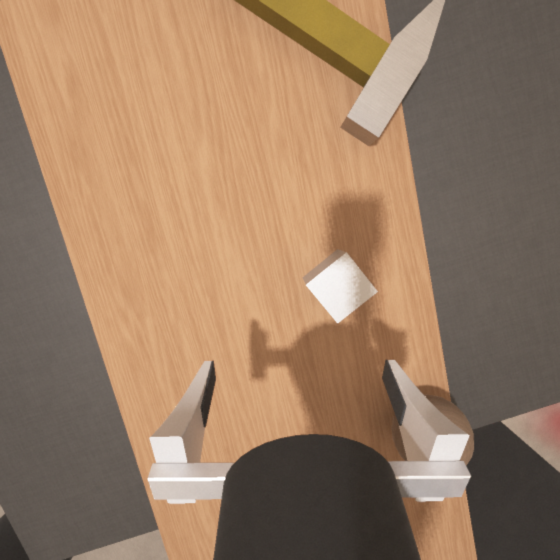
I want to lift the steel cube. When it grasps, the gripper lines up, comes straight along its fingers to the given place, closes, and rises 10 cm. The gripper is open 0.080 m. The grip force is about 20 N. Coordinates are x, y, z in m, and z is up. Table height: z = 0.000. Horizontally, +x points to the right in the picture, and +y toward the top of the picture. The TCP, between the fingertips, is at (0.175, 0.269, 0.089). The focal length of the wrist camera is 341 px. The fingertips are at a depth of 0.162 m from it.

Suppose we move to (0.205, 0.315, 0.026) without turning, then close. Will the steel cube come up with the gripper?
No
